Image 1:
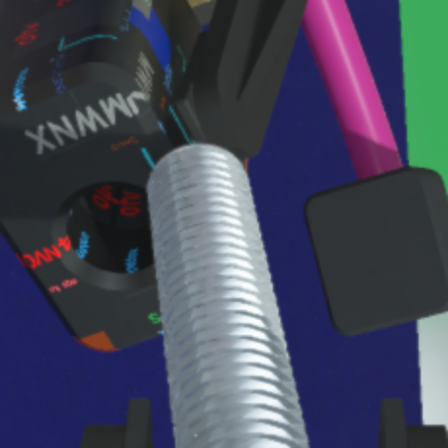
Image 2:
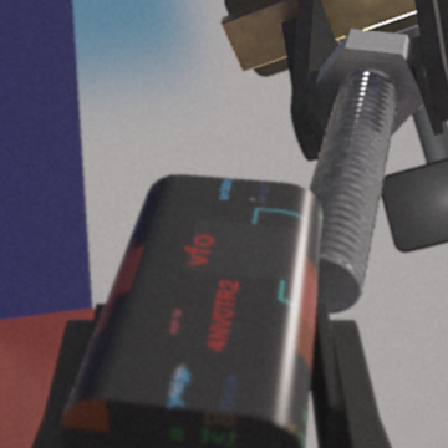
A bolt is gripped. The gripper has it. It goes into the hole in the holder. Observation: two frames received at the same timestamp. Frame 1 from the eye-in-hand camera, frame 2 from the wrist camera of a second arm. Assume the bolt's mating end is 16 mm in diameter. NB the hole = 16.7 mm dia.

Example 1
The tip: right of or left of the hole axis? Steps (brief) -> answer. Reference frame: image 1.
Tip at (197, 185), hole at (117, 237)
Gap along the axis ≈ 1.1 mm
Pushed straight in, it lands at (197, 182)
Its miss has a component of 72.7 px right
Scale that way ≈ 6.43 px/mm
Offset = 72.7 / 6.43 = 11.3 mm
Final answer: right
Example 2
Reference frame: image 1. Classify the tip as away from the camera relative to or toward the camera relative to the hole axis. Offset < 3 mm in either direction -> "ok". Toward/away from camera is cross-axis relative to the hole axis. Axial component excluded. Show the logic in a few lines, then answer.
Image 1: tip at (197, 185), hole at (117, 237)
Image 2: tip at (321, 287), hole at (239, 267)
Let g be the gap along the axis, d the offset away from image 1's camera, and s the offset to the right in image 1
s ≈ 11.3 mm
In image 1 it looks -9.9 mm out along the axis: 0.56 g + 0.83 d - 0.04 s = -9.9
In image 2 it looks 16.5 mm across the axis (right is positive): -0.65 d + 0.76 s = 16.5
Solving: g = 1.2 mm, d = -12.2 mm
Final answer: toward
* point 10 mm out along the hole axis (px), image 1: (111, 273)
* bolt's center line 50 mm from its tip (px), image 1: (233, 396)
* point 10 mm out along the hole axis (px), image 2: (245, 236)
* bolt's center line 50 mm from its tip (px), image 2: (355, 147)
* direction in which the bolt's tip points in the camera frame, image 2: [-0.26, 0.62, -0.74]
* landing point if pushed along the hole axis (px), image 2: (321, 290)
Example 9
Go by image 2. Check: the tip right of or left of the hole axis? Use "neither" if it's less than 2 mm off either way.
right
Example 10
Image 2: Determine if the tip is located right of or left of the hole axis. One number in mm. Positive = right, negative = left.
16.3
